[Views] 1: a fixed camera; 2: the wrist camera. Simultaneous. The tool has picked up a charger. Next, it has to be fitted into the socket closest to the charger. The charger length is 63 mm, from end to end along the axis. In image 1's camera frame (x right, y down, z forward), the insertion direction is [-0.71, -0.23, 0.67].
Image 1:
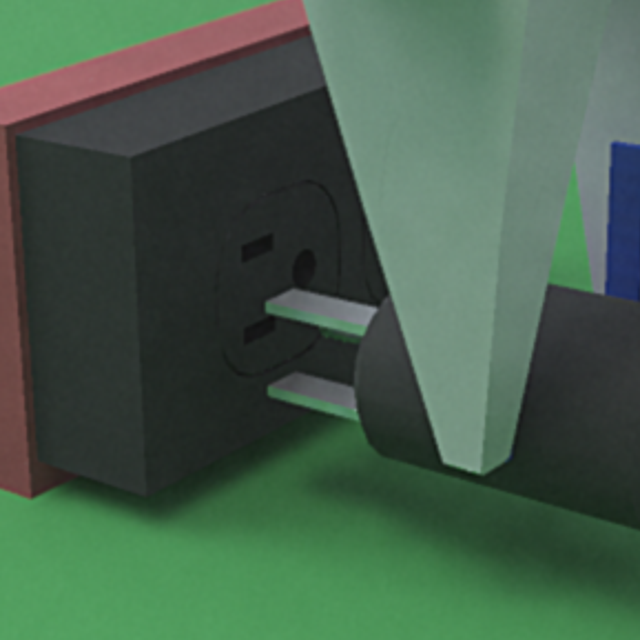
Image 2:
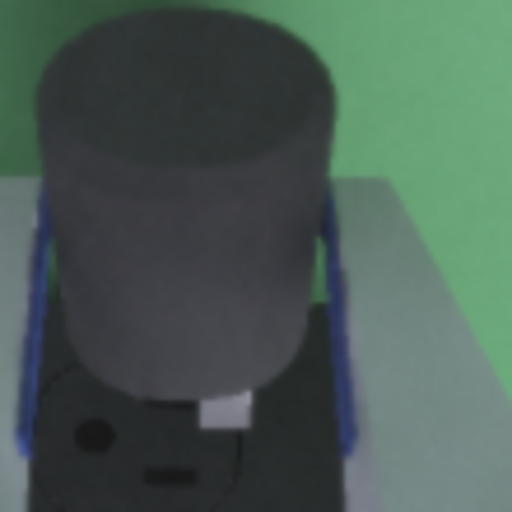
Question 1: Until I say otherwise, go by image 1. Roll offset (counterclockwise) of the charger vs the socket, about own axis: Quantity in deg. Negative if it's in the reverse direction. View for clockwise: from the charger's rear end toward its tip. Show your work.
Across its tip, its midline runs from [299, 284] to [301, 376]
Matched to the socket, that would run from [300, 284] to [301, 377]
So it's rolled about 0°
So: 0
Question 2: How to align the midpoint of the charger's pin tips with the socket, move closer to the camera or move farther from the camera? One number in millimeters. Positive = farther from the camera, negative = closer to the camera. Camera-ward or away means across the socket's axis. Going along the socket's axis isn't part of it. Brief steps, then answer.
Image 1: tip at [300, 331], socket at [280, 279]
Image 2: tip at [186, 385], socket at [135, 437]
Let g be the gap along the axis, d the offset away from image 1's camera, and s the offset downward in image 1
s ≈ 6.6 mm
In image 1 it looks 4.6 mm out along the axis: 0.81 g + 0.58 d - 0.01 s = 4.6
In image 2 it looks 7.5 mm across the axis (right is positive): -0.86 d + 0.51 s = 7.5
Solving: g = 9.2 mm, d = -4.8 mm
So: 4.8
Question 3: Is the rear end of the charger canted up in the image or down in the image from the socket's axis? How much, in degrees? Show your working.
Tip at [300, 331]
50 mm back along its center line: [614, 408]
If it were straight, that would be at [614, 408]
The difference has a component of 0.0 px up in the image
At about 7.85 px/mm, that's 0.0 / 7.85 = 0.0 mm
Its rear end leans asin(0.0 / 50) = 0° that way
So: 0°
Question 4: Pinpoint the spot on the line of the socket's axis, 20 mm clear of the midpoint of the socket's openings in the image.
[392, 305]
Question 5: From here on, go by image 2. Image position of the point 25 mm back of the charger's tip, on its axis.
[186, 292]
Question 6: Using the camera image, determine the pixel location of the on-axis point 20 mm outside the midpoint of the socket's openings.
[130, 373]
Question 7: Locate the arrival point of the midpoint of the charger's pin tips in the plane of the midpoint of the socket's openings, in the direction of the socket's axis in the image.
[186, 414]
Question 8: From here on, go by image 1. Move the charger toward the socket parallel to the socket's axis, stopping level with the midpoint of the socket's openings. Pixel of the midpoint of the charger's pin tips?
[250, 318]
